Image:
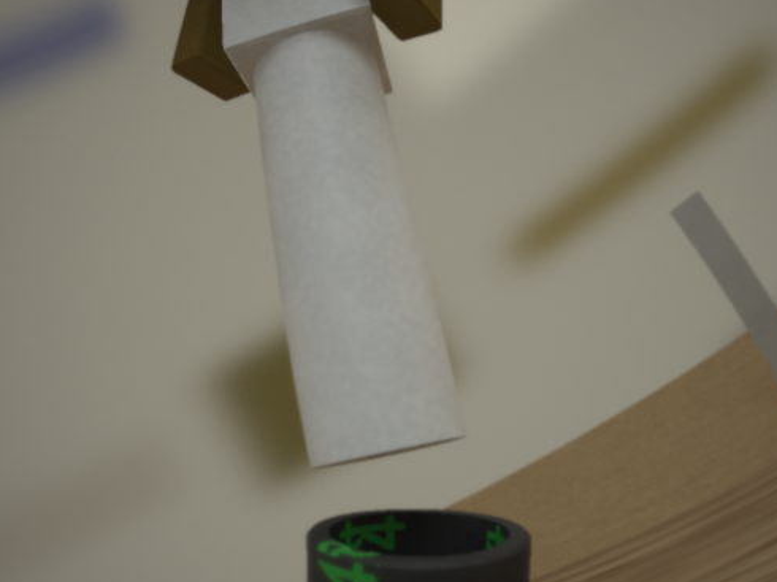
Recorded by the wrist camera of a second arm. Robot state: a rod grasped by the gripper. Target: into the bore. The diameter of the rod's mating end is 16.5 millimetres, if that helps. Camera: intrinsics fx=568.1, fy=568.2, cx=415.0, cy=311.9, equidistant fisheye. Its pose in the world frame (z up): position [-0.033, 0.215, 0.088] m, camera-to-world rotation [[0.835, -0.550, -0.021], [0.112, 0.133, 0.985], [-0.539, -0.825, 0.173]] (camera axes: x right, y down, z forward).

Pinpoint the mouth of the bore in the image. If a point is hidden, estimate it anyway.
x=419, y=530
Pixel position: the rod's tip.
x=389, y=453
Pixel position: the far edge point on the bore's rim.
x=417, y=511
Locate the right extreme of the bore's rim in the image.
x=508, y=529
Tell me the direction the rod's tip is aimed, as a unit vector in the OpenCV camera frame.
[0.22, 0.94, -0.26]
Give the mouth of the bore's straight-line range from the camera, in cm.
5.7 cm
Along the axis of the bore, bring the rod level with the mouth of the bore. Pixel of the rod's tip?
x=388, y=521
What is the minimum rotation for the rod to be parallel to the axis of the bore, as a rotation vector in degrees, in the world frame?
[5, 14, -3]
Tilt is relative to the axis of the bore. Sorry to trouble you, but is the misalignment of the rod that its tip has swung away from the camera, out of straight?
No
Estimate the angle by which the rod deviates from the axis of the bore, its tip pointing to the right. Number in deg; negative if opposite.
+13.1
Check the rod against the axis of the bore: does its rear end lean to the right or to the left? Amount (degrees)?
left, 13.1°
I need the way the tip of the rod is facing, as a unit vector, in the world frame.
[-0.33, -0.11, -0.94]
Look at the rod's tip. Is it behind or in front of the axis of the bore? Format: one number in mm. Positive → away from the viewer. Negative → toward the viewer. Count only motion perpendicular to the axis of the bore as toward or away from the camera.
+4.0
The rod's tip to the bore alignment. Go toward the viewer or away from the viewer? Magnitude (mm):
toward, 4.0 mm
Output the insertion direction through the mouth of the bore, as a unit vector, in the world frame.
[-0.55, 0.00, -0.83]
